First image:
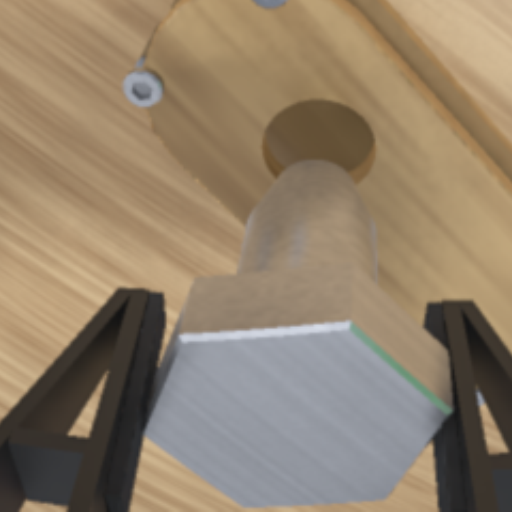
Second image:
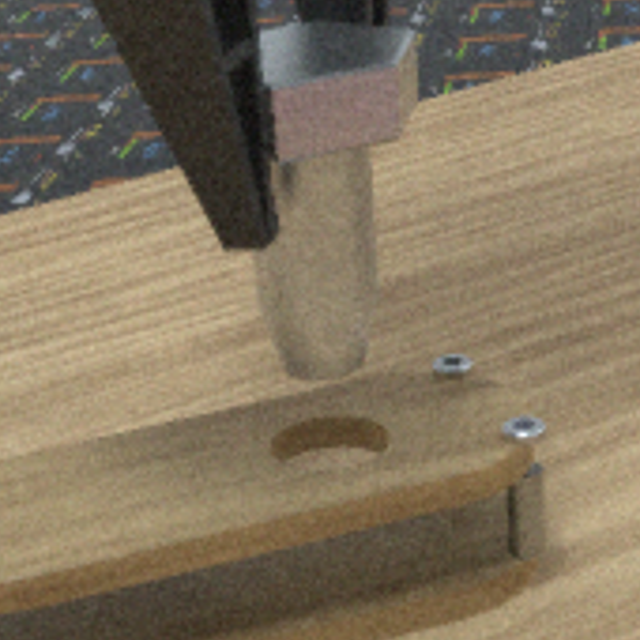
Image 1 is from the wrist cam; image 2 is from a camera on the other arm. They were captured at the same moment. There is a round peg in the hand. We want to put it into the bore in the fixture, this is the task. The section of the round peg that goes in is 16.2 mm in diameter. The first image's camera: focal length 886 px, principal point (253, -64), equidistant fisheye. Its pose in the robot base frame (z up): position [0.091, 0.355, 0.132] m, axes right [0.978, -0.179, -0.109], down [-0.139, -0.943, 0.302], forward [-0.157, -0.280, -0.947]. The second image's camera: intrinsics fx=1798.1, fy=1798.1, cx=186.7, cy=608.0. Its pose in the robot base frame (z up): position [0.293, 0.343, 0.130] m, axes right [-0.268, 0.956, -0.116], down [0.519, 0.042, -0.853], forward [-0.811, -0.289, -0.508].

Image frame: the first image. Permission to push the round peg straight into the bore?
Yes. It's lined up and straight, so slide it straight in.
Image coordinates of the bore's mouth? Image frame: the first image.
(318, 149)
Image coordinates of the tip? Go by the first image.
(315, 194)
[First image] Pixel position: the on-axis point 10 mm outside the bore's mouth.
(315, 187)
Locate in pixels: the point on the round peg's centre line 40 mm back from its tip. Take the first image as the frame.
(291, 420)
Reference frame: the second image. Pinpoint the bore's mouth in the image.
(329, 442)
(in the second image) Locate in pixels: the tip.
(323, 364)
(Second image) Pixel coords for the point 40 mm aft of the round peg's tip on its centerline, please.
(298, 61)
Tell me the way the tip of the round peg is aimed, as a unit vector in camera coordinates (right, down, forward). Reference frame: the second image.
[0.11, 0.85, 0.51]
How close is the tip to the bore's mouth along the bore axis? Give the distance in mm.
11.6 mm
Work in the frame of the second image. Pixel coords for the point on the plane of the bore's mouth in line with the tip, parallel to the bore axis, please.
(329, 442)
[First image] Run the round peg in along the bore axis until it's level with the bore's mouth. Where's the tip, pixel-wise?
(319, 149)
